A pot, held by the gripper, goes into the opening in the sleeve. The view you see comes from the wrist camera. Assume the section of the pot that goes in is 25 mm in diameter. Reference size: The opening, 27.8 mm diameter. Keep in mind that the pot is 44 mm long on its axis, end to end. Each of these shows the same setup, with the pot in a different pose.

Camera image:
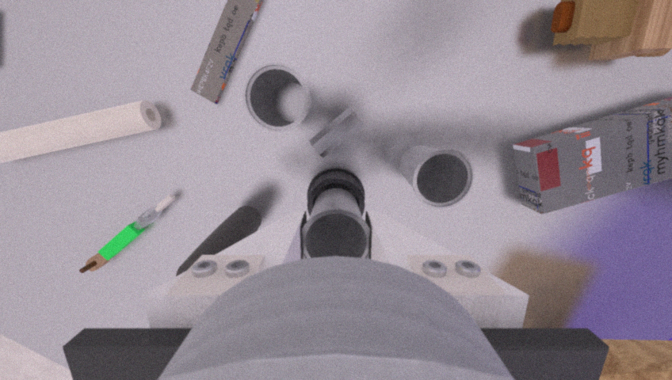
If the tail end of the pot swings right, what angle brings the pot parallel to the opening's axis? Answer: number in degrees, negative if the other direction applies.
0

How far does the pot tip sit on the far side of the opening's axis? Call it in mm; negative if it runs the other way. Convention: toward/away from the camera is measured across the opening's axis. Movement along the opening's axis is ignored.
0

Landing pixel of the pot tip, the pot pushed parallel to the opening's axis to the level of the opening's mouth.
(335, 205)

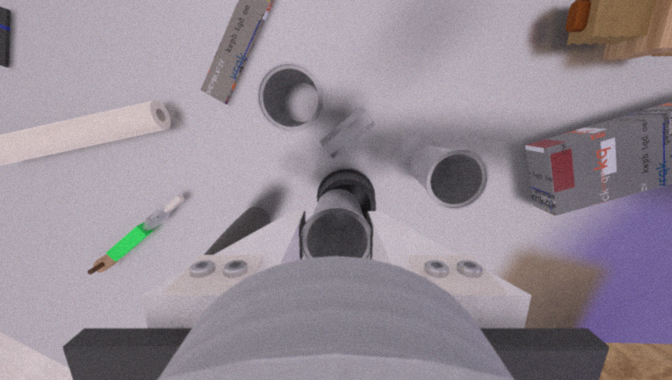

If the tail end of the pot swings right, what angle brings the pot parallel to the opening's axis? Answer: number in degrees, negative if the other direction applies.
1

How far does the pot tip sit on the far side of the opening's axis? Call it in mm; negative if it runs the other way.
0

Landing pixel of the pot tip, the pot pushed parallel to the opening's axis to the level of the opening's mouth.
(338, 207)

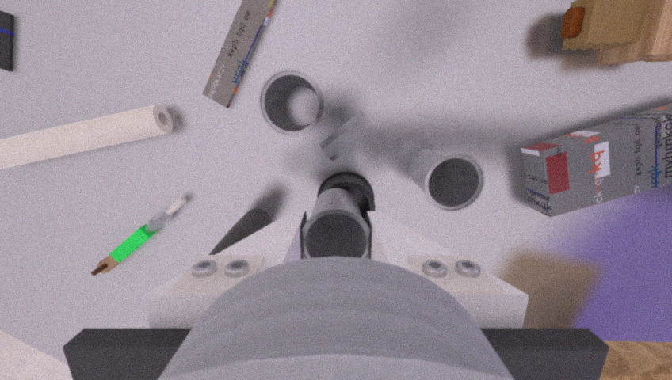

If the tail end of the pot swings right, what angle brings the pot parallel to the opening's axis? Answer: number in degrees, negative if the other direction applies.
0

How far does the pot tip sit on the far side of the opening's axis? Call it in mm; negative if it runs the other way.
-3

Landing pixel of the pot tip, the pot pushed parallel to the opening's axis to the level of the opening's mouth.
(335, 205)
